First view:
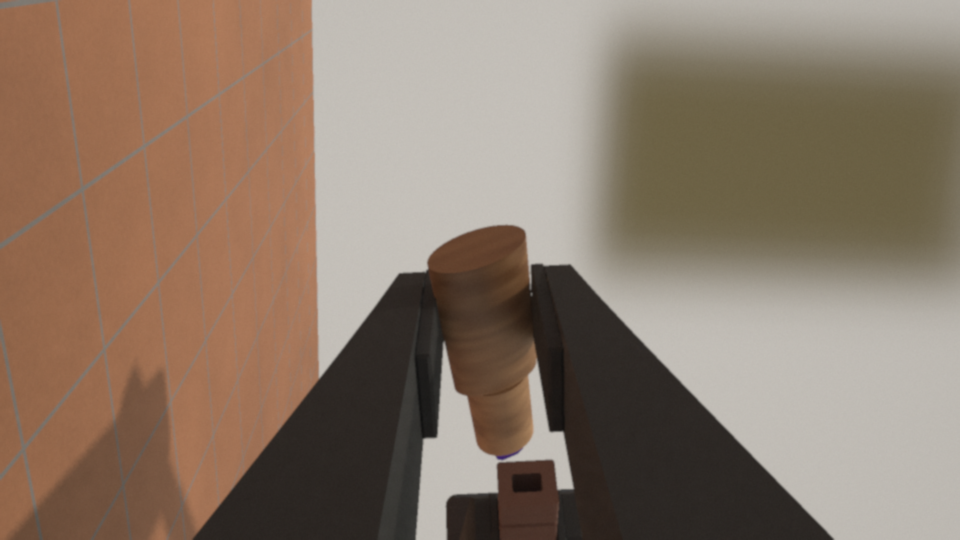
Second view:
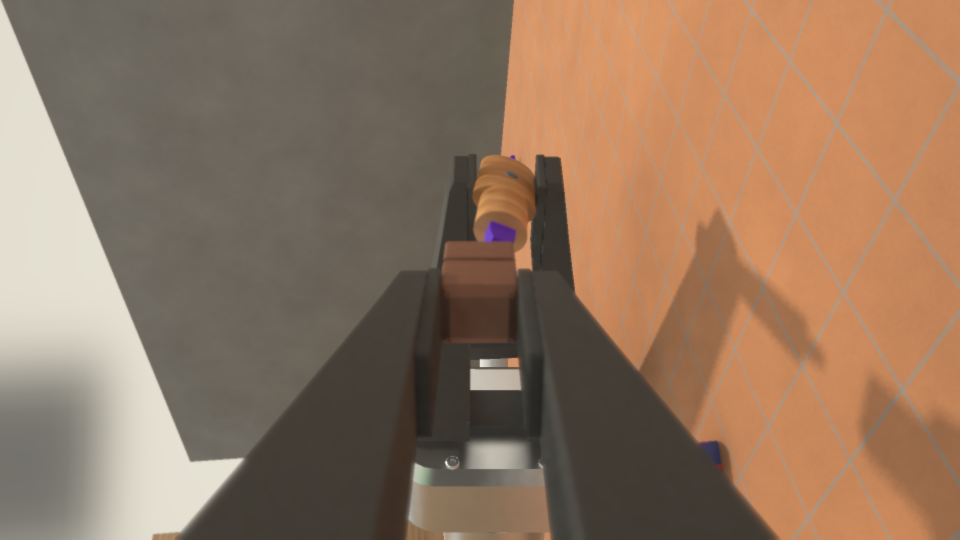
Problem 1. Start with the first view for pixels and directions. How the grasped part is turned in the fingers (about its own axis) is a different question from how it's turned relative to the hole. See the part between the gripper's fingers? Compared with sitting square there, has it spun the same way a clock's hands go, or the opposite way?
It has spun the opposite way to a clock's hands, by 20.6°.
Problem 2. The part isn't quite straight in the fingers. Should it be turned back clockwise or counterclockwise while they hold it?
It should be turned back clockwise, 20.6 degrees.
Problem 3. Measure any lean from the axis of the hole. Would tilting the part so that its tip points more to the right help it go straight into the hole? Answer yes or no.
no
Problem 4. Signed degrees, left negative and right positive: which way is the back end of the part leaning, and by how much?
-3.6°
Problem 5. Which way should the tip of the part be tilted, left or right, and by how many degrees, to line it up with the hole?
Left, 3.6 degrees
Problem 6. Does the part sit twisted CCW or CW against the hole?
It sits twisted 20.6° CCW.
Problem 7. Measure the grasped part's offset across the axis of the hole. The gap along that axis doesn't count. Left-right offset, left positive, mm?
4 mm
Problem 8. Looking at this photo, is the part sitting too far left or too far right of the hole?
It's sitting too far left.
